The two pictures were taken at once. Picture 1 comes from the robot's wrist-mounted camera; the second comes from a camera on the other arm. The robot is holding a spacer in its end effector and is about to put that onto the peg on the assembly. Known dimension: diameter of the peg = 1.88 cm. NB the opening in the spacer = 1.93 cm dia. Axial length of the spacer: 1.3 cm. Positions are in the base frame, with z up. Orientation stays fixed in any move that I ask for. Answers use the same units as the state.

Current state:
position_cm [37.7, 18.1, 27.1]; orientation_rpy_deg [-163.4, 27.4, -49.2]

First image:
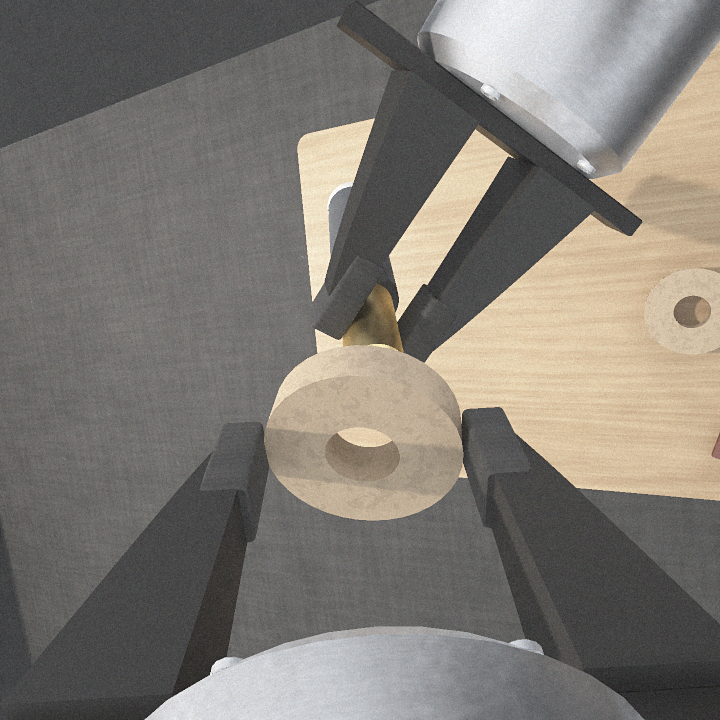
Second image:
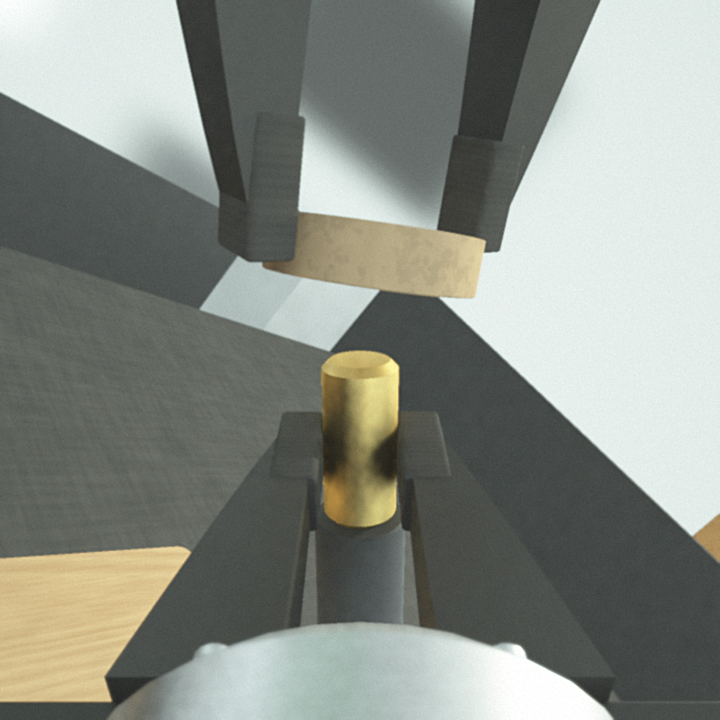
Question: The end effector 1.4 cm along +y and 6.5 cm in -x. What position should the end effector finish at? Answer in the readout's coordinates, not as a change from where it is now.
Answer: [31.2, 19.5, 27.1]

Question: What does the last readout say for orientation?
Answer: [-163.4, 27.4, -49.2]
